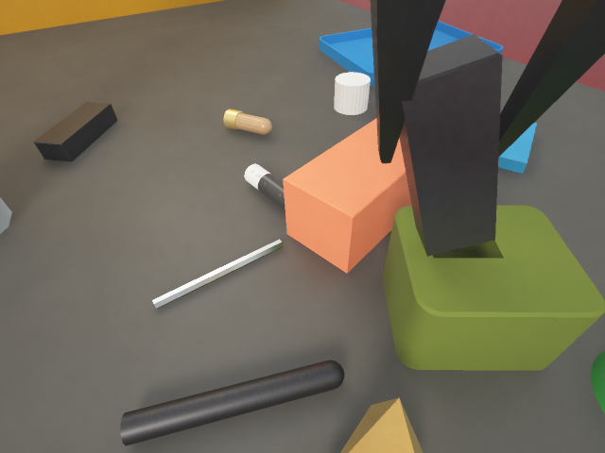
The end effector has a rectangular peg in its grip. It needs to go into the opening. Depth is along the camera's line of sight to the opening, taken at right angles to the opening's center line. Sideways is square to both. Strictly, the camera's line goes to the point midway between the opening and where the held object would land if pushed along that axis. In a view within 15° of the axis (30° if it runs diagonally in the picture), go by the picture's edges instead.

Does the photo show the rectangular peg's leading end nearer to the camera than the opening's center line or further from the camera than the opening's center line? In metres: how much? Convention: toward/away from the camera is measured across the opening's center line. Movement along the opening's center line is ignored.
0.0090 m nearer
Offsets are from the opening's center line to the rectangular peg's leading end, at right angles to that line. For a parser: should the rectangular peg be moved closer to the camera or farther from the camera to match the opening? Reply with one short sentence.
It should be moved farther from the camera.
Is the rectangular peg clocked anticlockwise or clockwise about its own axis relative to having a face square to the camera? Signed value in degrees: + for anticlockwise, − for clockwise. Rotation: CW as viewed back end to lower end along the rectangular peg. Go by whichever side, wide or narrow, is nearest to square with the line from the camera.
+15
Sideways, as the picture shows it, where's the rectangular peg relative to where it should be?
Too far left
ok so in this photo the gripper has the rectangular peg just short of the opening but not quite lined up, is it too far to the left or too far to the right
too far to the left
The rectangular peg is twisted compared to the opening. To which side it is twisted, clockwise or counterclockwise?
Counterclockwise
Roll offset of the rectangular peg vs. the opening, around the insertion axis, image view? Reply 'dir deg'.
ccw 3
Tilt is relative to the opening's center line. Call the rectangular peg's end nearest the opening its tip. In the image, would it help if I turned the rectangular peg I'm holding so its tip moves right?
No
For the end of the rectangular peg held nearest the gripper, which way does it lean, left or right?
left
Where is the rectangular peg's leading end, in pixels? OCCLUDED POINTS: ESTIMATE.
[453, 234]
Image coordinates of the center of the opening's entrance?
[461, 240]
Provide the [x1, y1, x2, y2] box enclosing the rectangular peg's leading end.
[417, 213, 492, 255]
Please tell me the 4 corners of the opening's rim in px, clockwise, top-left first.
[422, 224], [486, 223], [503, 258], [433, 258]
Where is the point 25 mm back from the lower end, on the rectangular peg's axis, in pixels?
[449, 186]
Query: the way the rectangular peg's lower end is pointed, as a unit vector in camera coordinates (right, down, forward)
[0.33, 0.68, 0.66]
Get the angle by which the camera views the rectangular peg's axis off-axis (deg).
42
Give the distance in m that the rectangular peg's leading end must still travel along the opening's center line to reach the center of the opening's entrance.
0.0099 m
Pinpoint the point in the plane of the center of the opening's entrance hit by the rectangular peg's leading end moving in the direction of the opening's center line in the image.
[446, 250]
